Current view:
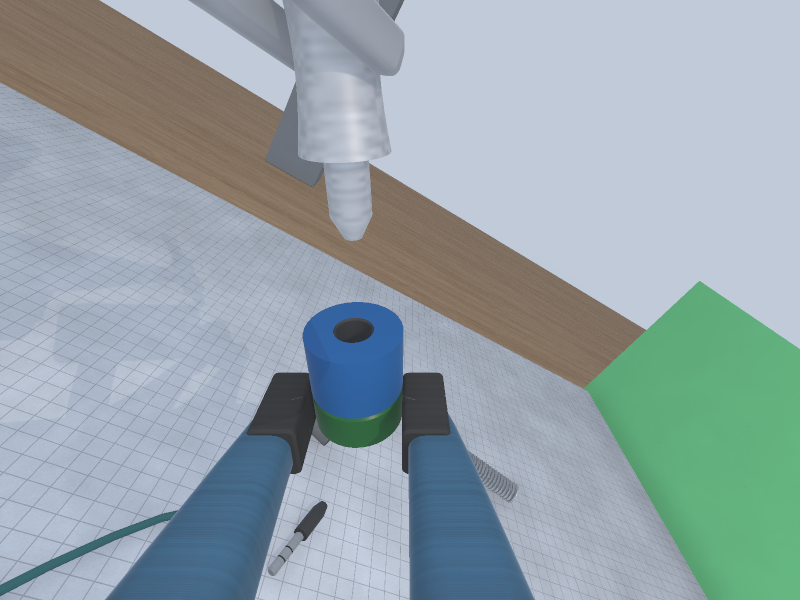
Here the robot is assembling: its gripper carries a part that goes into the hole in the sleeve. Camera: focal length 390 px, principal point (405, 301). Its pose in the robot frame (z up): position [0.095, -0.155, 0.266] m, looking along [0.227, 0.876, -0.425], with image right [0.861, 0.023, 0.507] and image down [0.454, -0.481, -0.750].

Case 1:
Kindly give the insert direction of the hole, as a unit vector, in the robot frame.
[0.49, 0.09, -0.87]

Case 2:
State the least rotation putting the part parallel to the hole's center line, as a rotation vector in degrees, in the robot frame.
[1, 2, 1]

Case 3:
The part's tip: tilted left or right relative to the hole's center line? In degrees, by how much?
1° right

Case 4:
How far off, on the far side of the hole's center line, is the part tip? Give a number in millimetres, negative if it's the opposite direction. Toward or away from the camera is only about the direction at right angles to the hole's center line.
-1

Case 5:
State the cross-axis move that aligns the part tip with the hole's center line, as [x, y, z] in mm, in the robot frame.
[-1.1, 0.9, -0.5]

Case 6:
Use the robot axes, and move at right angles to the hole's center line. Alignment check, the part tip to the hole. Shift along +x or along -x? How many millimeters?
1 mm -x
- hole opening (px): (353, 329)
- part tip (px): (353, 237)
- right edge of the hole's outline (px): (372, 328)
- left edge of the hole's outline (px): (335, 331)
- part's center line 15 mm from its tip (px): (344, 137)
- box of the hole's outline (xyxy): [335, 318, 372, 341]
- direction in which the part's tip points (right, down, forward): [0.02, 0.84, 0.54]
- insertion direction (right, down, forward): [-0.01, 0.83, 0.56]
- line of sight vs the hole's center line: 52°
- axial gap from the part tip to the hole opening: 20 mm
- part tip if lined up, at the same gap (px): (346, 234)
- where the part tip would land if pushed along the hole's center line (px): (359, 332)
